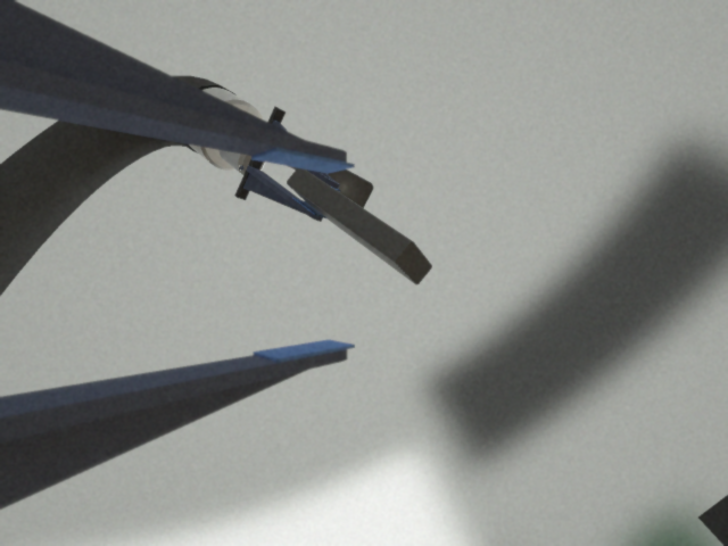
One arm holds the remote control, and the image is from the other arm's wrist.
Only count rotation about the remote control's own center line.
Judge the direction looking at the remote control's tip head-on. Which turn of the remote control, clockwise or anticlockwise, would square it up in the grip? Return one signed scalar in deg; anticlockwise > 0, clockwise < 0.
18
